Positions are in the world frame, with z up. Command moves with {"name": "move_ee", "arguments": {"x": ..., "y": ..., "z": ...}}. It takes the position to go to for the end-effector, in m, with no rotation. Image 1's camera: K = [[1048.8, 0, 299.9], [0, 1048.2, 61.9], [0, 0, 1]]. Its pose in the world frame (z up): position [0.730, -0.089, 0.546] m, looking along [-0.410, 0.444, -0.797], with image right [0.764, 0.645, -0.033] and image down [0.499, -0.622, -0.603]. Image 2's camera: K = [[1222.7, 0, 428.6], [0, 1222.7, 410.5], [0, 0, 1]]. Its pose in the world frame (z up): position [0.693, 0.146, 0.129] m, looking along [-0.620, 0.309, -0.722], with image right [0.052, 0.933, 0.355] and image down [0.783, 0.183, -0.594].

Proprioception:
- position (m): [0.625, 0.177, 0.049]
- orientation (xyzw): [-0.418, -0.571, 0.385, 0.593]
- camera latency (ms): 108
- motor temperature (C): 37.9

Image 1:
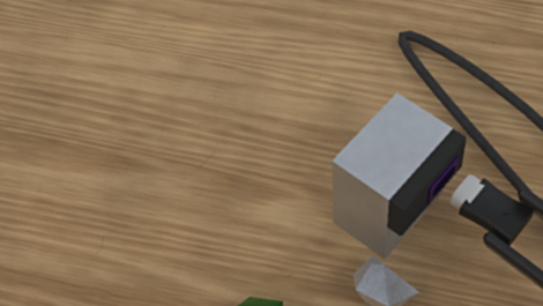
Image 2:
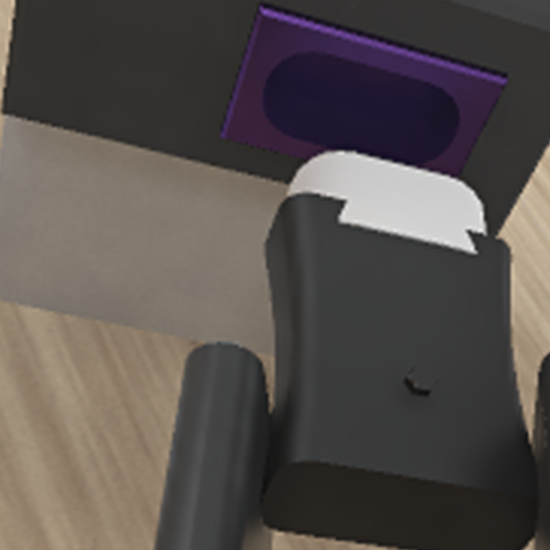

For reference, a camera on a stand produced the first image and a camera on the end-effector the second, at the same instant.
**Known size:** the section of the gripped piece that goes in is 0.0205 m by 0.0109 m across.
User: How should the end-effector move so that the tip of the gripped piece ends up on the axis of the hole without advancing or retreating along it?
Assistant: {"name": "move_ee", "arguments": {"x": 0.625, "y": 0.173, "z": 0.053}}
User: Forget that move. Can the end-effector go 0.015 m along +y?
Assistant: {"name": "move_ee", "arguments": {"x": 0.625, "y": 0.192, "z": 0.049}}
